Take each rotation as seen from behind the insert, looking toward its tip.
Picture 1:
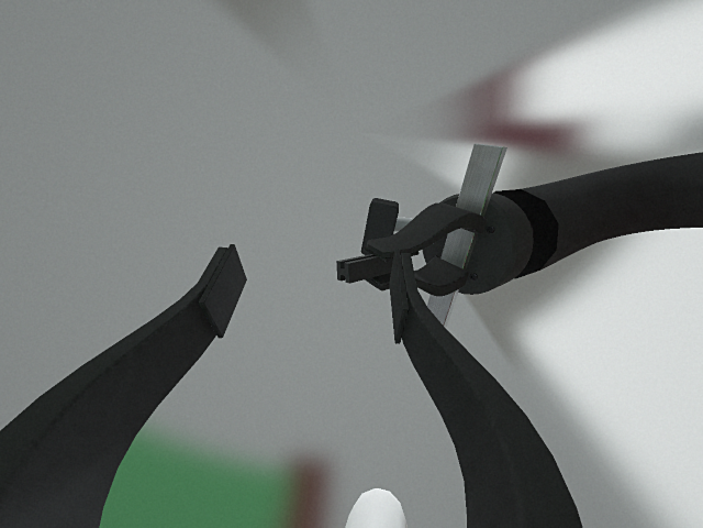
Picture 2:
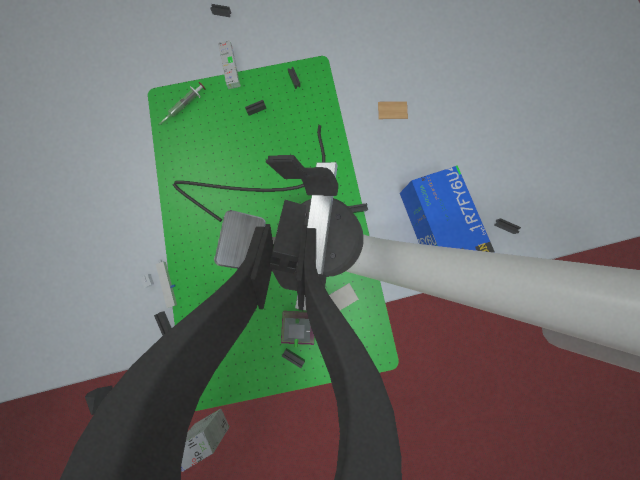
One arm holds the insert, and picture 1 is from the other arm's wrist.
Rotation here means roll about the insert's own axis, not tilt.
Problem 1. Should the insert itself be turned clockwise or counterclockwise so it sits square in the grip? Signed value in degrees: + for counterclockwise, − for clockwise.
17
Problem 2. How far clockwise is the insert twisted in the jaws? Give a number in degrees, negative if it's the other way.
17
